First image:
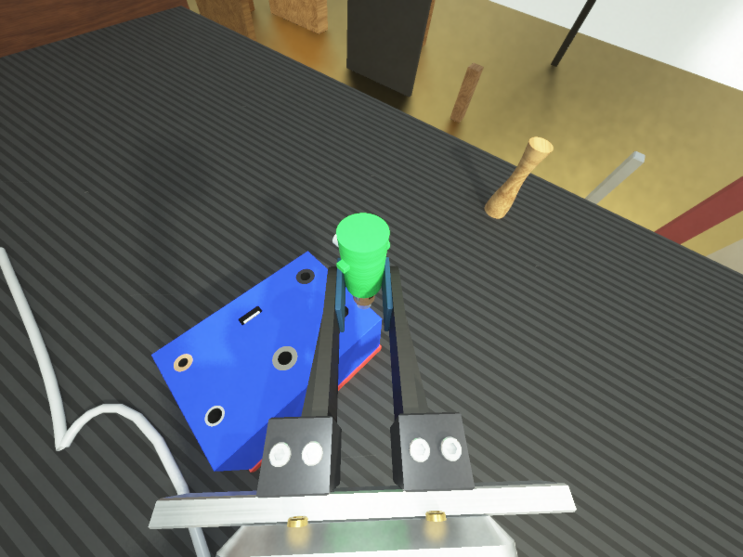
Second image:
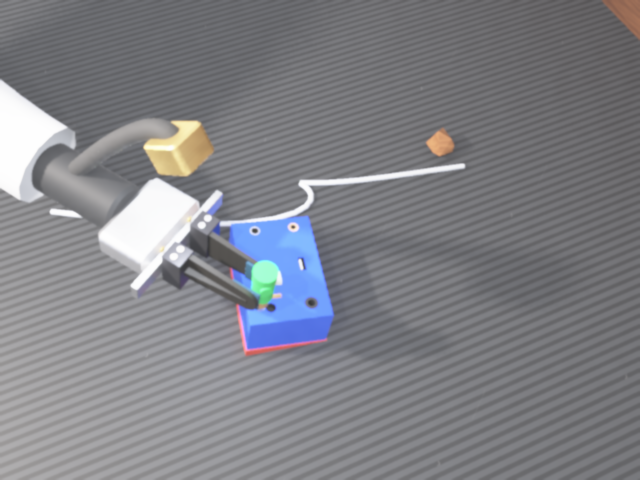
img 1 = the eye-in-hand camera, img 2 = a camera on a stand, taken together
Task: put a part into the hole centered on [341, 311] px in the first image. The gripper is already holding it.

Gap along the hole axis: 15.7 mm
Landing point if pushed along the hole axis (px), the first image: (364, 316)

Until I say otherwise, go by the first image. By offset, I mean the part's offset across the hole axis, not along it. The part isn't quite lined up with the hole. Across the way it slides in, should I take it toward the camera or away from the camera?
away

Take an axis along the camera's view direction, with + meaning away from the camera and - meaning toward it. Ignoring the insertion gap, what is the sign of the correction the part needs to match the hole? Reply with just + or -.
+
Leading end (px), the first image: (364, 303)
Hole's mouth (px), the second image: (270, 307)
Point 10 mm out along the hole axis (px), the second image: (272, 301)

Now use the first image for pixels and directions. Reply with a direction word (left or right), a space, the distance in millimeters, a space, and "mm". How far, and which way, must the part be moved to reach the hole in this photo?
left 12.4 mm
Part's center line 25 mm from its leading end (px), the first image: (363, 274)
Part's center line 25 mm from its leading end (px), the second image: (262, 290)
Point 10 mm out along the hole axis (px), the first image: (339, 302)
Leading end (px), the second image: (260, 307)
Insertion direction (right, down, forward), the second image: [-0.15, 0.56, 0.81]

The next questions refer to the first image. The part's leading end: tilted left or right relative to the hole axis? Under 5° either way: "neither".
neither

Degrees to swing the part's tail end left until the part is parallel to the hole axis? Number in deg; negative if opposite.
0
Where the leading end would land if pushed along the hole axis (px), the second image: (258, 317)

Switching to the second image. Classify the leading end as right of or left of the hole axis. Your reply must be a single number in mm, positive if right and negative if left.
-8.3

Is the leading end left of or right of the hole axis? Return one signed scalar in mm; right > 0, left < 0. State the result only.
-8.3

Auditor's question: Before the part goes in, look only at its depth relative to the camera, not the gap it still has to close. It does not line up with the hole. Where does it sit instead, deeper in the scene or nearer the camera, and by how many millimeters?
Nearer the camera, 10.4 mm

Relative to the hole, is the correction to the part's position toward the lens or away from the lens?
Away from the lens

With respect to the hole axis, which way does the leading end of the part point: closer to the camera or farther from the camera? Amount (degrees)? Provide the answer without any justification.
0°
